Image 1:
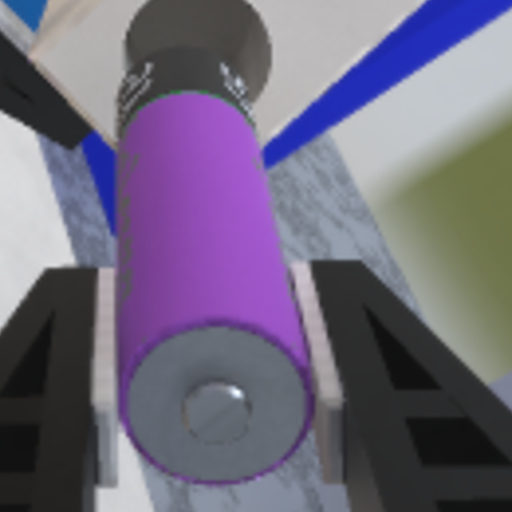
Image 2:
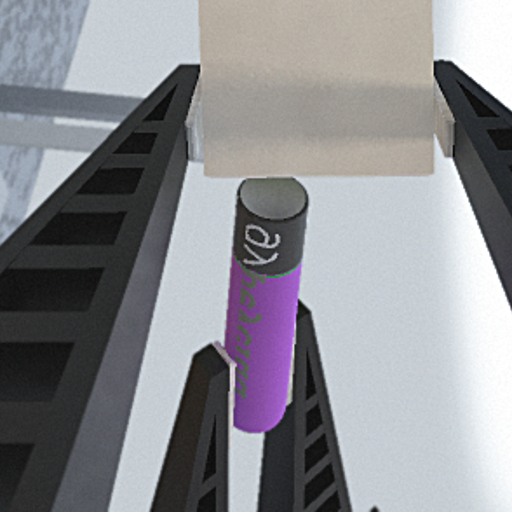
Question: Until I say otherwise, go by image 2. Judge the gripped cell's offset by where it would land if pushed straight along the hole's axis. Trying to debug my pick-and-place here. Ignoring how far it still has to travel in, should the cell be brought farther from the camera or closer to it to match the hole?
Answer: Closer

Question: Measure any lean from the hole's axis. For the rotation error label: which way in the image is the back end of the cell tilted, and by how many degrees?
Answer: Left, 6°

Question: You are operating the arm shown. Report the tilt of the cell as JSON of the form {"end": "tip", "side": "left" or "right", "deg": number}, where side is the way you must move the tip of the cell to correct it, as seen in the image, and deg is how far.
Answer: {"end": "tip", "side": "left", "deg": 6}

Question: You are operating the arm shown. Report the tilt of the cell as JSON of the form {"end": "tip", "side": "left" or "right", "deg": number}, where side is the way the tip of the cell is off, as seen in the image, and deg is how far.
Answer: {"end": "tip", "side": "right", "deg": 6}

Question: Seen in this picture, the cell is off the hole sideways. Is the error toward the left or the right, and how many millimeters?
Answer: Toward the left, 4 mm

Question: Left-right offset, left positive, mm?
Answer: 4 mm

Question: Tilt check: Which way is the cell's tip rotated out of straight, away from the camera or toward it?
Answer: The tip is rotated 9° toward the camera.

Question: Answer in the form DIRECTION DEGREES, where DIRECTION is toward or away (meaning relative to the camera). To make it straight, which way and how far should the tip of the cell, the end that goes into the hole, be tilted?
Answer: away 9

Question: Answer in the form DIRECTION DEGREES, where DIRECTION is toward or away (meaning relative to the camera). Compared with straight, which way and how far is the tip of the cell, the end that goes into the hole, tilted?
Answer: toward 9
